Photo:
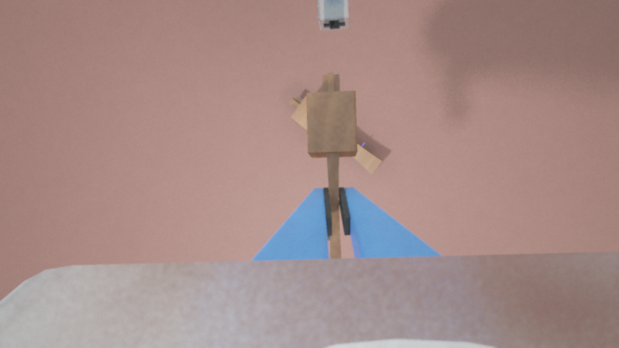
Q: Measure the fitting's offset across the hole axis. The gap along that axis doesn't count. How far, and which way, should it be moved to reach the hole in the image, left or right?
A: 1.8 mm right
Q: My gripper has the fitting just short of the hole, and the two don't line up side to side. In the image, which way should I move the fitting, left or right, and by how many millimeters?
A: Right, 1.8 mm
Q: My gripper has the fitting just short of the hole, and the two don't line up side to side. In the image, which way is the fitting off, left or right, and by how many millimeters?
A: Left, 1.8 mm
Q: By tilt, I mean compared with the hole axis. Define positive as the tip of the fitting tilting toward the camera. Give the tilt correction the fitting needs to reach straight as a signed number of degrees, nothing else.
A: 3
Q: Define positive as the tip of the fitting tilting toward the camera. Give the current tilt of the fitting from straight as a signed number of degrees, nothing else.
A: -3
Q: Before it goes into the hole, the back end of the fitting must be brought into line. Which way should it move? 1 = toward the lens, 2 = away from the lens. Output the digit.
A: 2
